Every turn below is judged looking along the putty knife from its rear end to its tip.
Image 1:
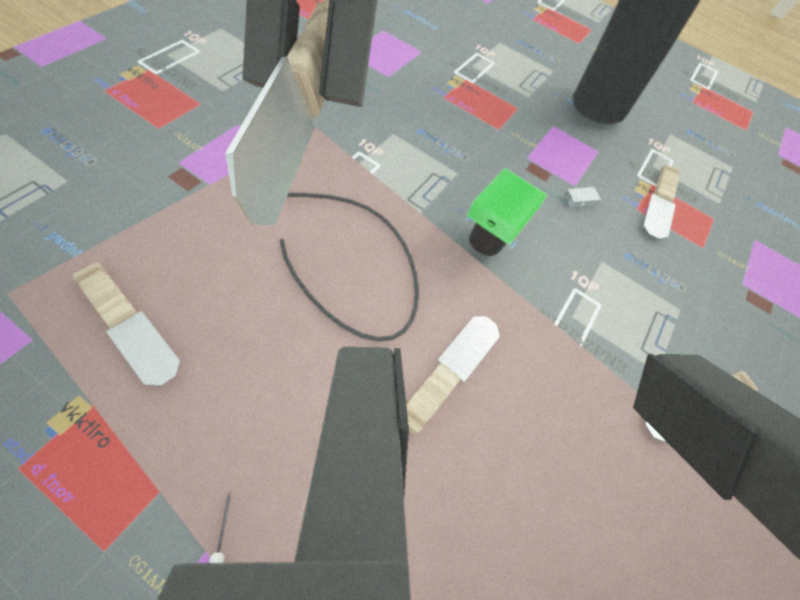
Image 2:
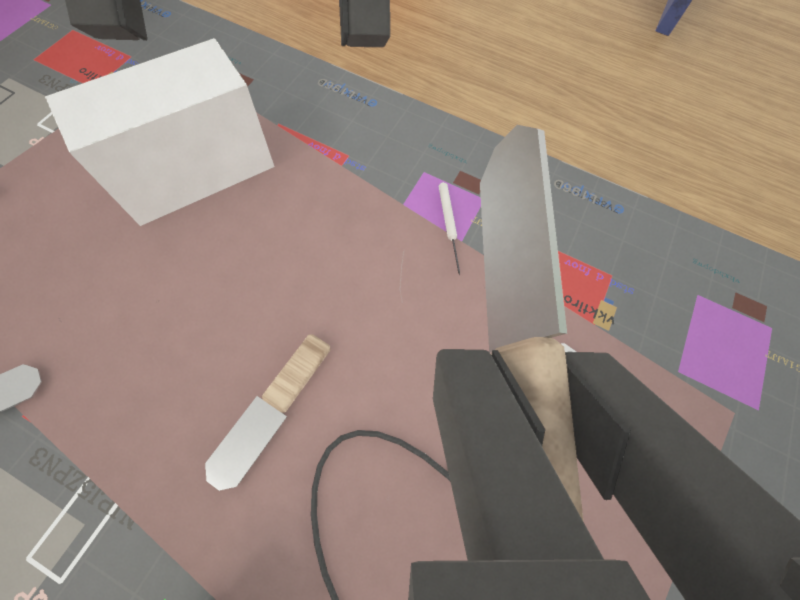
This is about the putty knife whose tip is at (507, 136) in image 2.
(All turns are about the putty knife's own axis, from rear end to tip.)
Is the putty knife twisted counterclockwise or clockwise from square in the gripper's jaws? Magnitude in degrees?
Clockwise, 19°
